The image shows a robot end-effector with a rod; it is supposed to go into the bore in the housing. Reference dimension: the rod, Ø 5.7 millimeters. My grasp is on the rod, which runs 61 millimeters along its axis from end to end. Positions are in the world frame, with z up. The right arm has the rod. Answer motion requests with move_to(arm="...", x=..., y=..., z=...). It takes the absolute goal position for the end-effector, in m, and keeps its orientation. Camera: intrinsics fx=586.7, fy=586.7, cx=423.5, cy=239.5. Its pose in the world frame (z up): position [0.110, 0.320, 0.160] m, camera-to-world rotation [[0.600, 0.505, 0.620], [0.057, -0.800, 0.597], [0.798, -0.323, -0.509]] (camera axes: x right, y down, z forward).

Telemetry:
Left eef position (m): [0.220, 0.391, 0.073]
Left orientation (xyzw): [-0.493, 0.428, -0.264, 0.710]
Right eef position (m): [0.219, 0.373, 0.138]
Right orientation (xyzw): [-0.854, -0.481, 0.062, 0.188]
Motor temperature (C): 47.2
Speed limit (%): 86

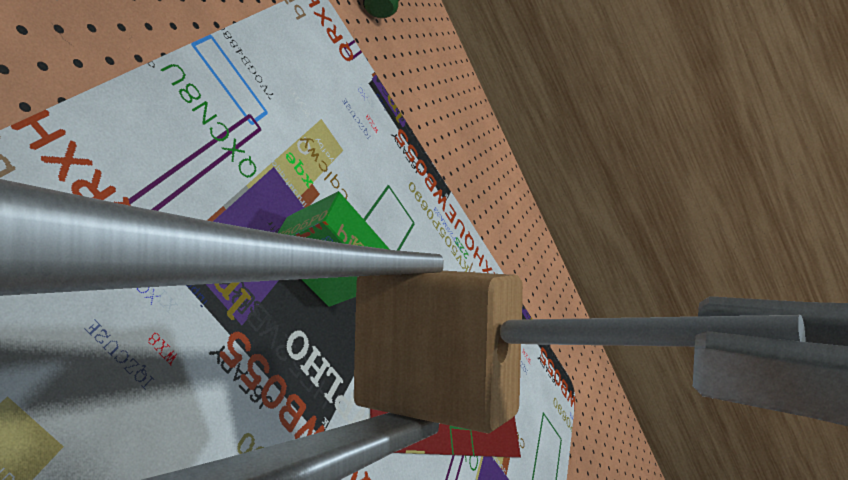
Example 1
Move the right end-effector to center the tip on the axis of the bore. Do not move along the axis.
move_to(arm="right", x=0.223, y=0.371, z=0.136)
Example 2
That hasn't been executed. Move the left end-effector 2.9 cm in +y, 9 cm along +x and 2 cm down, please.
move_to(arm="left", x=0.310, y=0.420, z=0.053)
